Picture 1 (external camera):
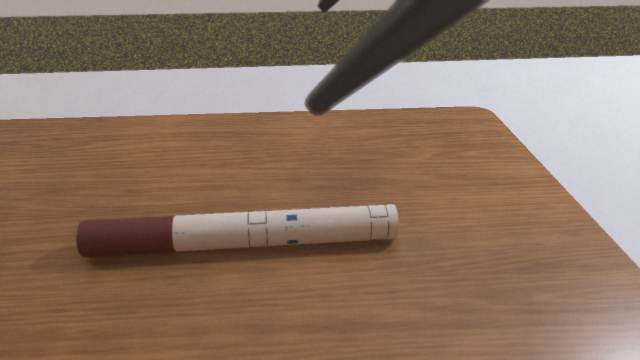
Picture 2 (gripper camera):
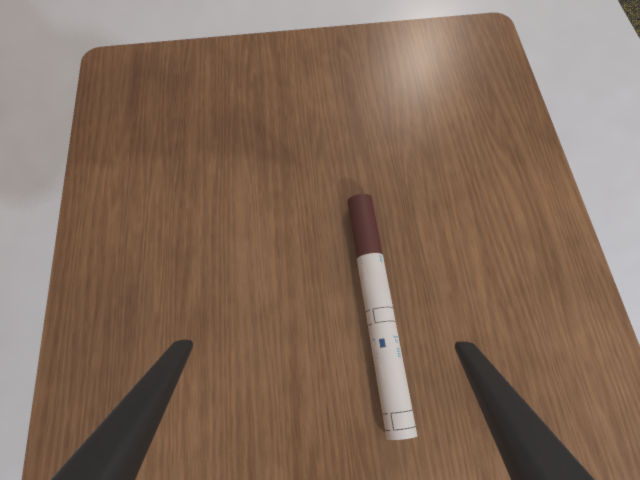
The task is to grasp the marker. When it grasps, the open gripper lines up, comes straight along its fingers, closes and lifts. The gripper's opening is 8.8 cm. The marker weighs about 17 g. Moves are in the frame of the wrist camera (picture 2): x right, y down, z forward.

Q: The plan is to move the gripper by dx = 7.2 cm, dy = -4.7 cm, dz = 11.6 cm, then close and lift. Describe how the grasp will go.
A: A finger hits the marker on the way in.

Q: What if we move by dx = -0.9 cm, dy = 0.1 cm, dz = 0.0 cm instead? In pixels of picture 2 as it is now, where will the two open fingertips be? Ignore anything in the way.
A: (165, 347) and (426, 349)

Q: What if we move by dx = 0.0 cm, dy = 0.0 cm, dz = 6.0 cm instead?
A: (231, 312) and (413, 313)

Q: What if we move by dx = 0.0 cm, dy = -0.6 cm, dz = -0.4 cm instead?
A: (188, 327) and (459, 329)

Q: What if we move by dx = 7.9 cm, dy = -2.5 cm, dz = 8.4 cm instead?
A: (385, 259) and (547, 259)

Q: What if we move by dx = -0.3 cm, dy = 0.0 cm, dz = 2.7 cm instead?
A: (206, 326) and (424, 327)

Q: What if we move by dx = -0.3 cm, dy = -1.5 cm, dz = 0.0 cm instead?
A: (185, 299) and (446, 300)

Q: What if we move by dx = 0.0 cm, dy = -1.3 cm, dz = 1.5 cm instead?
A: (205, 300) and (441, 301)

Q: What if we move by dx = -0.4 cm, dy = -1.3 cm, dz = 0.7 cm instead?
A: (189, 302) and (437, 303)
